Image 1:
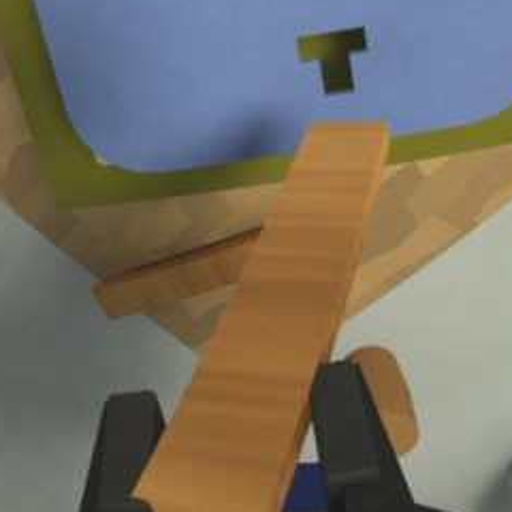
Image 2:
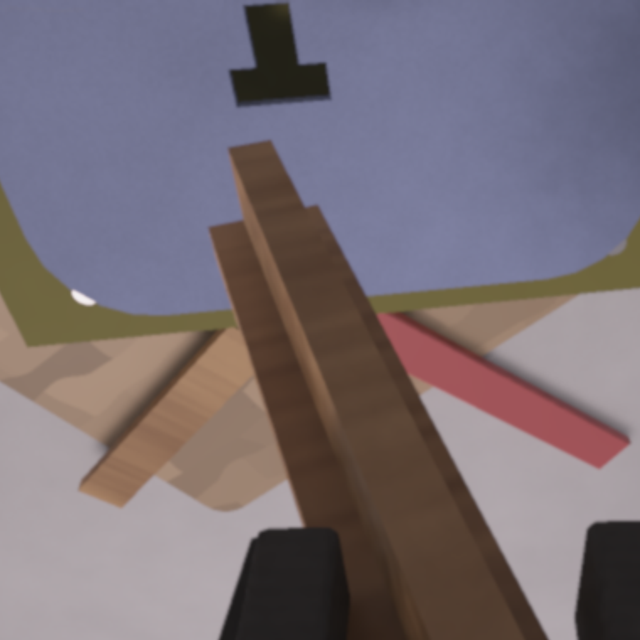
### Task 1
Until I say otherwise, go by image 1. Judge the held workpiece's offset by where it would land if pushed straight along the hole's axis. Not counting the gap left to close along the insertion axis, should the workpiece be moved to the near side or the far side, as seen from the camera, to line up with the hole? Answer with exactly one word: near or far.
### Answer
far

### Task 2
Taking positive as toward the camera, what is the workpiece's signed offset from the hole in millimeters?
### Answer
+0.8 mm

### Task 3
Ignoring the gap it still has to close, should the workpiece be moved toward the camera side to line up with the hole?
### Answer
No

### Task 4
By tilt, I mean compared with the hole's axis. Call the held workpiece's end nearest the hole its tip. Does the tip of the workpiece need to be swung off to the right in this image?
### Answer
No.

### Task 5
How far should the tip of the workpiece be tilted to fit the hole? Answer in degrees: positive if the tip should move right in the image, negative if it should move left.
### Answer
-15°
